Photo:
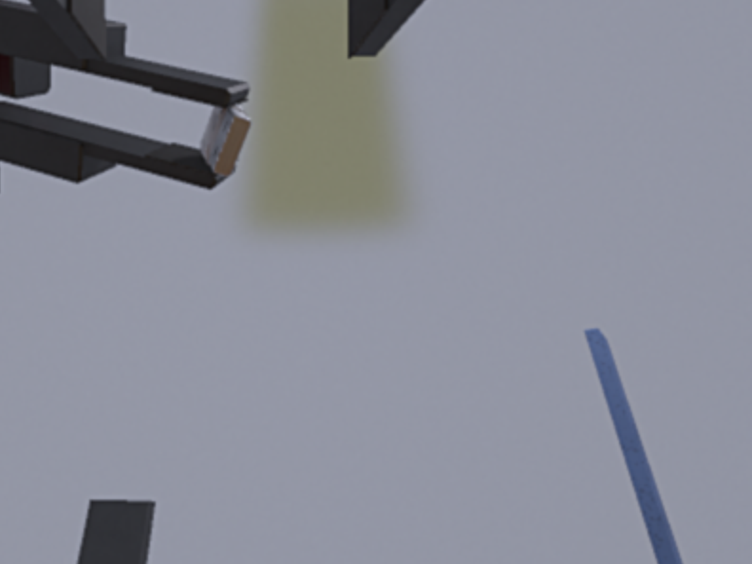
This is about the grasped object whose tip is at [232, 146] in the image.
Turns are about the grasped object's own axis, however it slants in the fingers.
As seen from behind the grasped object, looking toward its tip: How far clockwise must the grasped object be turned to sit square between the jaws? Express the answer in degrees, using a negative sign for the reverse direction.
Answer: 12.9

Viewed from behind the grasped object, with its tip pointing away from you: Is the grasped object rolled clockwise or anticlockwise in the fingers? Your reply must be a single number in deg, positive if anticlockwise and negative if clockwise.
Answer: 12.9

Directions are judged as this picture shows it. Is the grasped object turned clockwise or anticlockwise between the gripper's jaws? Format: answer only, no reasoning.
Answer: clockwise

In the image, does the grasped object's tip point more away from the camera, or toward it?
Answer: toward
